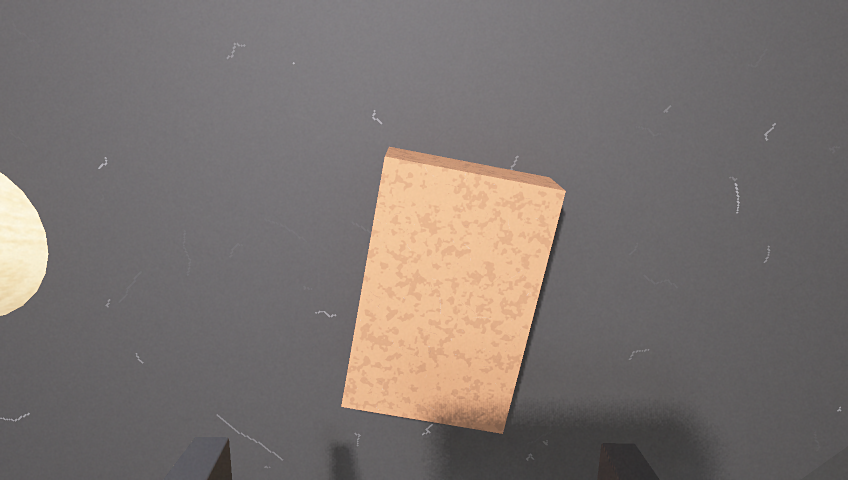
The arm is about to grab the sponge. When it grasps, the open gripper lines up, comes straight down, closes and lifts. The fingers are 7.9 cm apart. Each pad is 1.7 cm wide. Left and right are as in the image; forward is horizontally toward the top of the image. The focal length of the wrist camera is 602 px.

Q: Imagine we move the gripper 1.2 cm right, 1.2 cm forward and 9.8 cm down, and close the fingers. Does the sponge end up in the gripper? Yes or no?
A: Yes

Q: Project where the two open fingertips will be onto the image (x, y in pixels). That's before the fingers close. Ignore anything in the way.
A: (344, 273) and (559, 276)

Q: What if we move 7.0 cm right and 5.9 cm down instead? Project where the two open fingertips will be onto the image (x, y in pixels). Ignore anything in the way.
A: (515, 349) and (769, 354)

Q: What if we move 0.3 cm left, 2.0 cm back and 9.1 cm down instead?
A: (304, 360) and (517, 364)

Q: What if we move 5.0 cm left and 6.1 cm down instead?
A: (132, 346) and (384, 350)

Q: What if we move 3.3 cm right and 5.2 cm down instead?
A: (394, 359) and (657, 363)

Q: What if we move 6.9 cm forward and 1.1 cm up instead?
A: (176, 159) and (647, 168)
